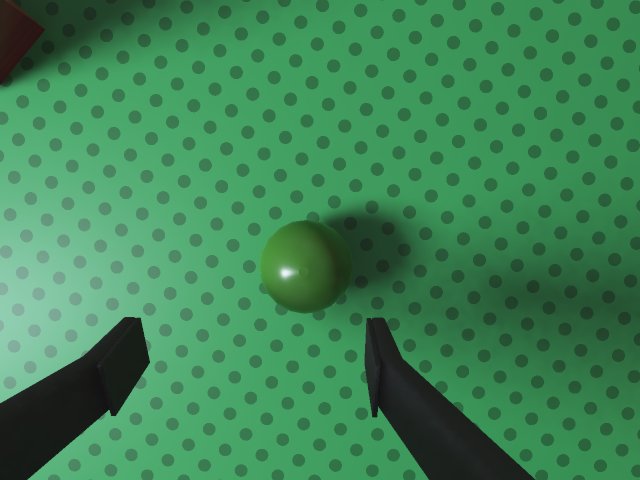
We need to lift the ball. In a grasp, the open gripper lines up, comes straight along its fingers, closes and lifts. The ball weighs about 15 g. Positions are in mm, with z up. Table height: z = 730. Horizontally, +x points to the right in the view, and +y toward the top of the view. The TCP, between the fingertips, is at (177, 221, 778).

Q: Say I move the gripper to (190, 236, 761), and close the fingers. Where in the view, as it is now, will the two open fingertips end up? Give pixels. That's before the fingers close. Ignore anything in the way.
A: (205, 284) and (397, 284)

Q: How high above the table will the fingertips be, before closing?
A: 31 mm

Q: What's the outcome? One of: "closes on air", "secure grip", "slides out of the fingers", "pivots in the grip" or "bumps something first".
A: slides out of the fingers

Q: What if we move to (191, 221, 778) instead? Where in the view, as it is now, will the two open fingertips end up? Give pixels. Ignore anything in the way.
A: (192, 340) and (412, 341)

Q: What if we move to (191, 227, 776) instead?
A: (195, 317) and (411, 317)
